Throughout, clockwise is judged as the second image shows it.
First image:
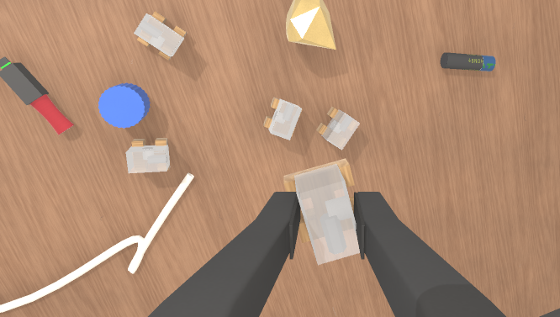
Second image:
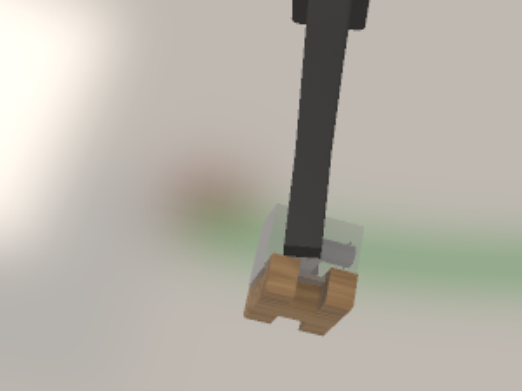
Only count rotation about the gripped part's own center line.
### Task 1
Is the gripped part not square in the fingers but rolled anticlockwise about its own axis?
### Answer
No
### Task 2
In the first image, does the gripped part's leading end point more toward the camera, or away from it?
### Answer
Away
